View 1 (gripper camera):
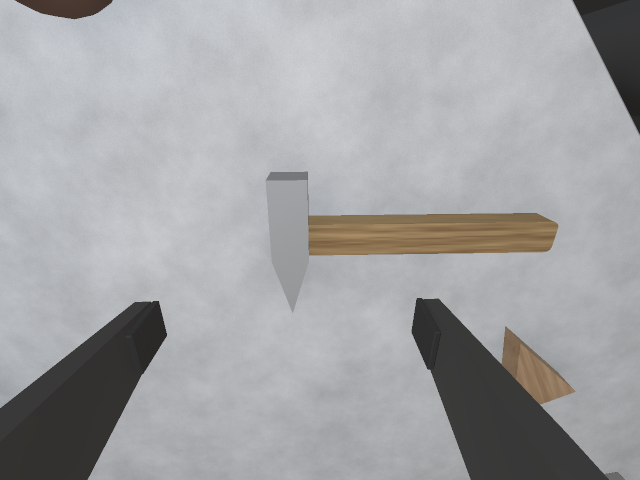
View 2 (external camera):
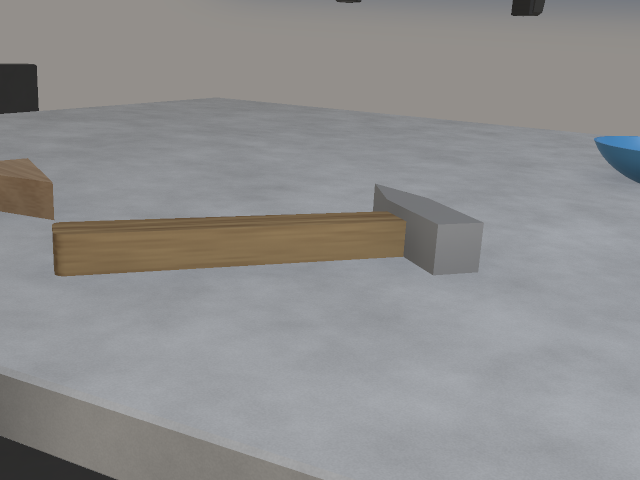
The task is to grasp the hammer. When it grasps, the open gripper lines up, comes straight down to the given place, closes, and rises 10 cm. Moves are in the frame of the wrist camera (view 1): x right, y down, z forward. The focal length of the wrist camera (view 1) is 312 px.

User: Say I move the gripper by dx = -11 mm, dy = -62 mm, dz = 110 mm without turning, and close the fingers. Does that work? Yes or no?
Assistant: Yes

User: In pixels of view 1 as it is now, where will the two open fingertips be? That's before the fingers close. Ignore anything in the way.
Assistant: (222, 199) and (356, 199)

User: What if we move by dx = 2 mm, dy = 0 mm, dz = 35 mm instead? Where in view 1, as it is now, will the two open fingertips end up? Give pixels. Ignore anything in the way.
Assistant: (202, 301) and (397, 299)

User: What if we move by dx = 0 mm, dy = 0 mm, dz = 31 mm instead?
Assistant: (194, 302) and (395, 300)
